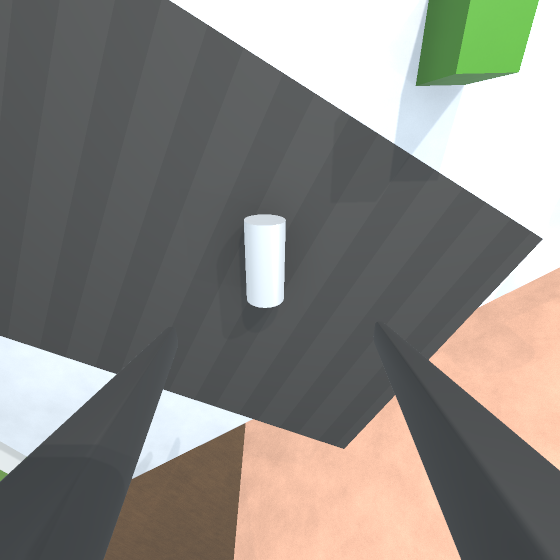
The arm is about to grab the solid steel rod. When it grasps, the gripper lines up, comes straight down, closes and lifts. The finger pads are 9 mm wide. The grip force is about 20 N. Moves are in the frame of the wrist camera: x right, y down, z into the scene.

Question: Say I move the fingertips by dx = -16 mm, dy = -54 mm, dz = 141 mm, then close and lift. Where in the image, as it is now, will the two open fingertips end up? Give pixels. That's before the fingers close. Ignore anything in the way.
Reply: (214, 243) and (306, 241)

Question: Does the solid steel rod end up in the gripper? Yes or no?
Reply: Yes
